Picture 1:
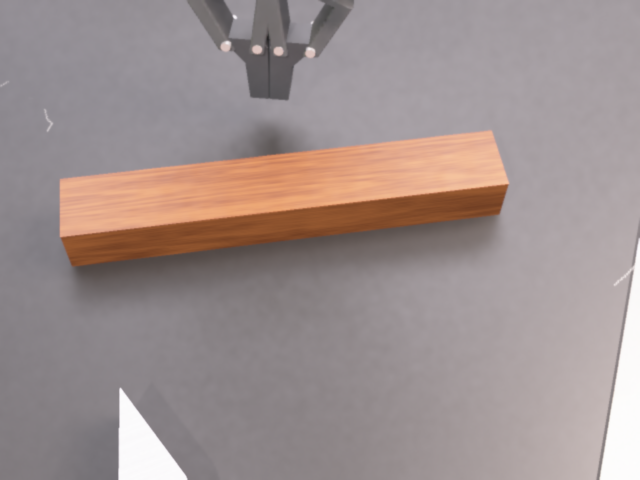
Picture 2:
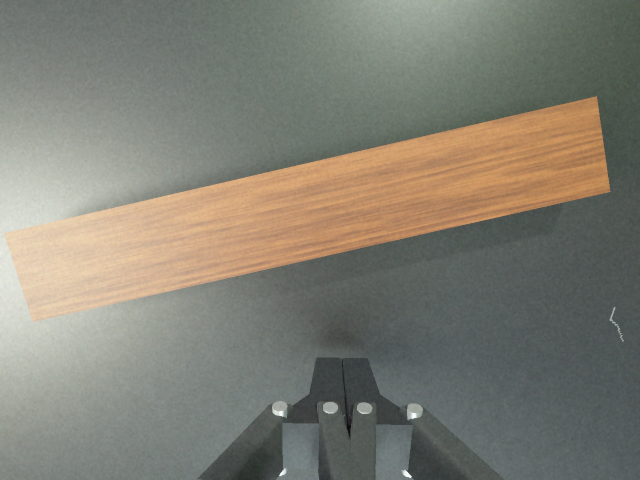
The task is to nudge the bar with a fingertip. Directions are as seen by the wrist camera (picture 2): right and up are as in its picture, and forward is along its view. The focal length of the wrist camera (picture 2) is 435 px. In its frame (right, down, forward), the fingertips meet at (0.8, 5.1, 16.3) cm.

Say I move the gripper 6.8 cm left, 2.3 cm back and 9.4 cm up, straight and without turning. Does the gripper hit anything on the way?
Yes.
